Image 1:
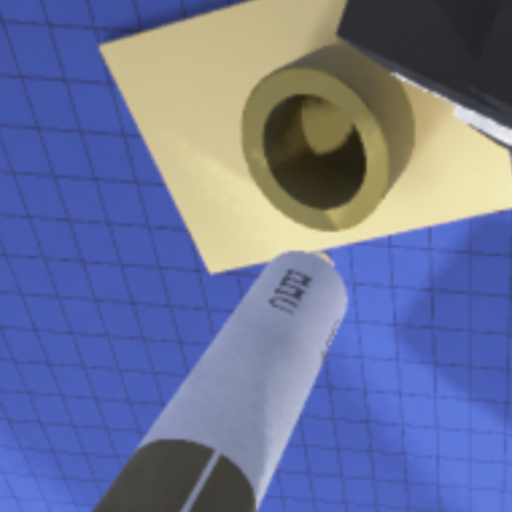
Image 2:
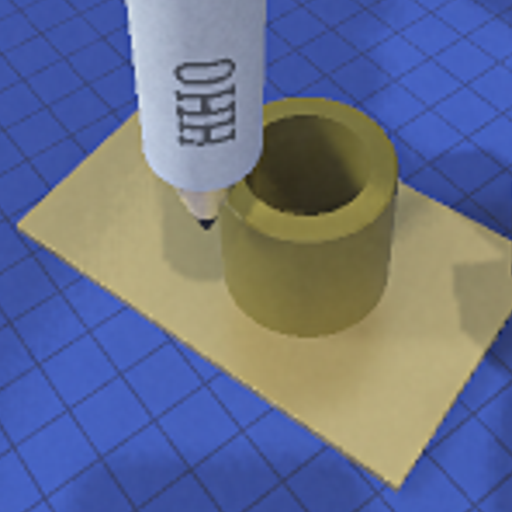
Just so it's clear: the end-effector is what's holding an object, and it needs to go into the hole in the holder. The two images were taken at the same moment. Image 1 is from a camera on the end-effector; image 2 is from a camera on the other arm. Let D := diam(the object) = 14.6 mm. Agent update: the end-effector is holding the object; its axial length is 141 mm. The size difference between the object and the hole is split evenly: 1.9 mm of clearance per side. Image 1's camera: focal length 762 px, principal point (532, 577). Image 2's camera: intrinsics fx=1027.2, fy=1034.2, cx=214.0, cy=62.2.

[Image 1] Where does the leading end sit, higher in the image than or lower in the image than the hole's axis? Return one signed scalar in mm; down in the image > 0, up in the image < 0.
+17.4
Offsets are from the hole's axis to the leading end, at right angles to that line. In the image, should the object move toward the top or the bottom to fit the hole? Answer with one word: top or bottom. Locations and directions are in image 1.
top
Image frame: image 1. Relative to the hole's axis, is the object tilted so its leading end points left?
Yes
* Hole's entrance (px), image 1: (314, 154)
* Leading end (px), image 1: (326, 255)
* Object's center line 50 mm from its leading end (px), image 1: (256, 378)
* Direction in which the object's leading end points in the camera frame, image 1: [0.00, -0.67, 0.74]
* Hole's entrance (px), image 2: (305, 163)
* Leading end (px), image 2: (206, 225)
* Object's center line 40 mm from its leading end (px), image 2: (197, 21)
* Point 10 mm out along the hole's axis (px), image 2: (305, 116)
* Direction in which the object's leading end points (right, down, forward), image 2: [0.02, 0.66, 0.75]
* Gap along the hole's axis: 0.2 mm
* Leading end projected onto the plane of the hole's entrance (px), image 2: (206, 225)
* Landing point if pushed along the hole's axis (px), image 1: (326, 254)
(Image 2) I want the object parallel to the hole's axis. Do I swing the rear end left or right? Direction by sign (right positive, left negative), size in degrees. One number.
-2
